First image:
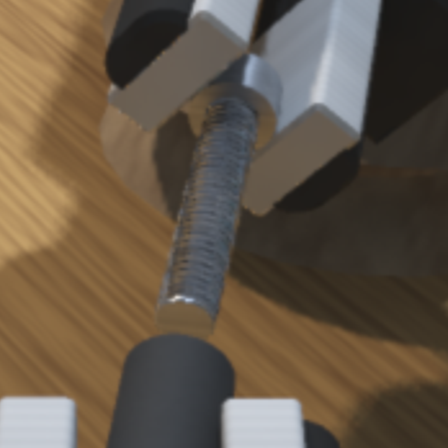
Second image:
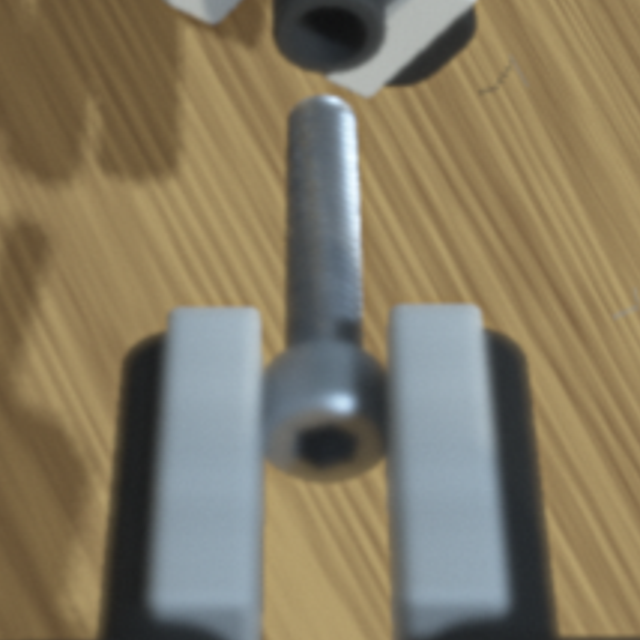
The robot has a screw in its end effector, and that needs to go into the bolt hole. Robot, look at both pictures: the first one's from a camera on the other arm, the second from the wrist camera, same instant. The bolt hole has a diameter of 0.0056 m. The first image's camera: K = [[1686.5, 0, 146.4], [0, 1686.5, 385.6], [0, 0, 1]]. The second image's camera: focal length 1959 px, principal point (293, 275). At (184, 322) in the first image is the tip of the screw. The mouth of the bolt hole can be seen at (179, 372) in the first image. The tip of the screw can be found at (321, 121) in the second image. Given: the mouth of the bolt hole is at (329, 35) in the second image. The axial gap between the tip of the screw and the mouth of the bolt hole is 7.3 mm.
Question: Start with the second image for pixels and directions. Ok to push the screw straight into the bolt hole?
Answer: No. Tilt the screw's back end 4° away from the camera, pivoting on its tip. Move the screw 0.7 mm right and 1.7 mm toward the camera. Then guide it straight in.
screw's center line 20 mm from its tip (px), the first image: (222, 158)
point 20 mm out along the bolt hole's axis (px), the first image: (209, 204)
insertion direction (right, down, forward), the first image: [-0.13, 0.69, -0.71]
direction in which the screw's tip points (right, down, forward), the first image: [-0.18, 0.72, -0.67]
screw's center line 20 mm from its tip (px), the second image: (323, 322)
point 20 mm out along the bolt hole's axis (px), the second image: (333, 235)
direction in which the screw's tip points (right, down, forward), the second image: [0.00, -0.69, 0.72]
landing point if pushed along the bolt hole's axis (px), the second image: (320, 52)
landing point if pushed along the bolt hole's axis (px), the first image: (172, 388)
